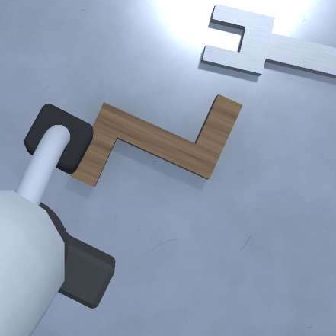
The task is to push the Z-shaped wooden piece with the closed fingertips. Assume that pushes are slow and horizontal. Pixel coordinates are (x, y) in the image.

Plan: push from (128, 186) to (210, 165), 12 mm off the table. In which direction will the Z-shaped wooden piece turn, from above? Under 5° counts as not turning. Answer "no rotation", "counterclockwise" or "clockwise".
counterclockwise
